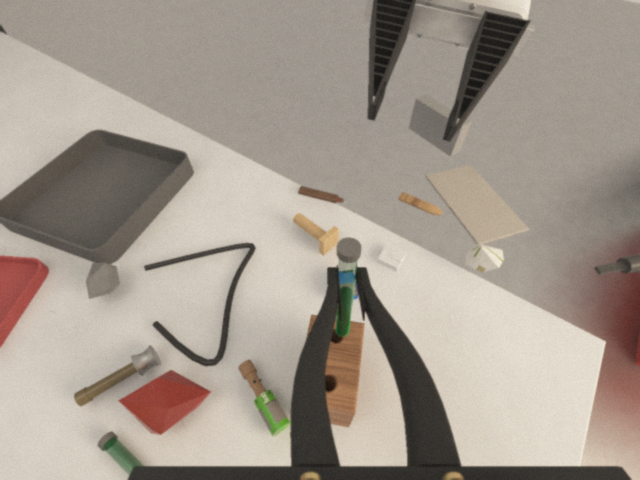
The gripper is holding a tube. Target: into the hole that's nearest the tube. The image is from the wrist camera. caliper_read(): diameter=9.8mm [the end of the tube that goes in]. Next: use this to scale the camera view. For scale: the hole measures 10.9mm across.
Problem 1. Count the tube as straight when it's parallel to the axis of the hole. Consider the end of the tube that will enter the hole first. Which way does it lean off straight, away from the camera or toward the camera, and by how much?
Toward the camera, 2°

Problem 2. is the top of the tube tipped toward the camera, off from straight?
no

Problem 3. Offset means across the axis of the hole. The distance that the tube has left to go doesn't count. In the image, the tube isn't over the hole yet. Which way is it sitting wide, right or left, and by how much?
Right, 4.6 mm

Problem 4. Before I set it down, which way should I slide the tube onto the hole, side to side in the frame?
Left
